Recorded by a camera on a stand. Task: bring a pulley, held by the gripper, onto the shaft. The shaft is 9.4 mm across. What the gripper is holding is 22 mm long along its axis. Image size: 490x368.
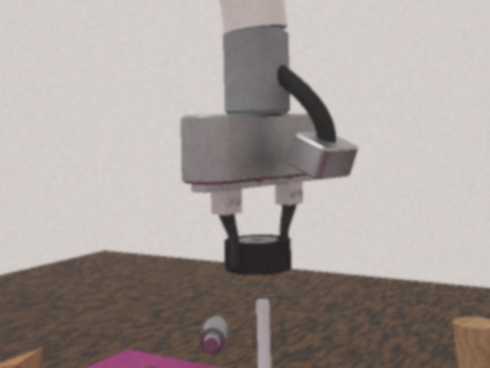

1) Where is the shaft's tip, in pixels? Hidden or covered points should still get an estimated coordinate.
(262, 300)

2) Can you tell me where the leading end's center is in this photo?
(258, 268)

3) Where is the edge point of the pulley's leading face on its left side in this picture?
(224, 269)

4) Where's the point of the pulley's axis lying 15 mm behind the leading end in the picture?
(257, 248)

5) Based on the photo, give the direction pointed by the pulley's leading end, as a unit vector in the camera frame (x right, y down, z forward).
[0.03, 1.00, -0.02]

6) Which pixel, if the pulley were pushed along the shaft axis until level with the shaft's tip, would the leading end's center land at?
(259, 300)

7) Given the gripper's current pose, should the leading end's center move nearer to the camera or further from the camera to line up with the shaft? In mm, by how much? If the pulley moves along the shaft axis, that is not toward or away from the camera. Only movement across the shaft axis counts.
Can't tell exactly from this view: probably between 15.0 mm nearer and 3.0 mm further. A closer look or another angle would help.
